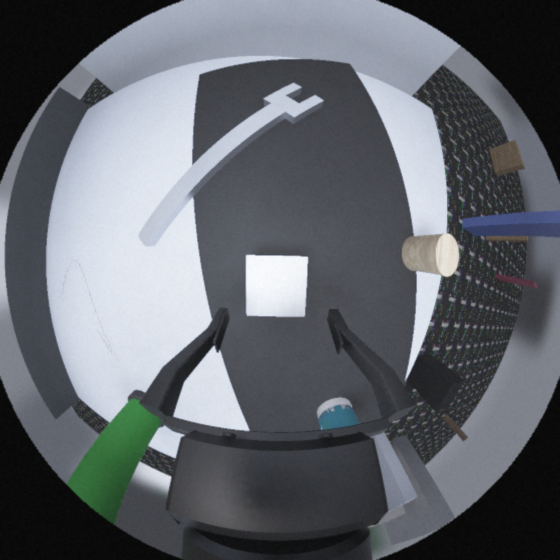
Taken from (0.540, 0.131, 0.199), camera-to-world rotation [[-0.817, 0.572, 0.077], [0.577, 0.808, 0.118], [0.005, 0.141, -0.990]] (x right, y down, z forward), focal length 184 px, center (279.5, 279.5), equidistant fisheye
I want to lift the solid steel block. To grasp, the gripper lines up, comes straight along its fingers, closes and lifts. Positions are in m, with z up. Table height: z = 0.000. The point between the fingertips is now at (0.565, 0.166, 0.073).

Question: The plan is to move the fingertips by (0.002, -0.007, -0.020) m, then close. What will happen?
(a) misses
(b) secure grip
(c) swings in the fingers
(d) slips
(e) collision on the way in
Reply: a

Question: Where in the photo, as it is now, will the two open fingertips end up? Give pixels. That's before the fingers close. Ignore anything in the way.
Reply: (228, 300) and (316, 301)

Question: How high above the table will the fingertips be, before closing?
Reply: 0.053 m
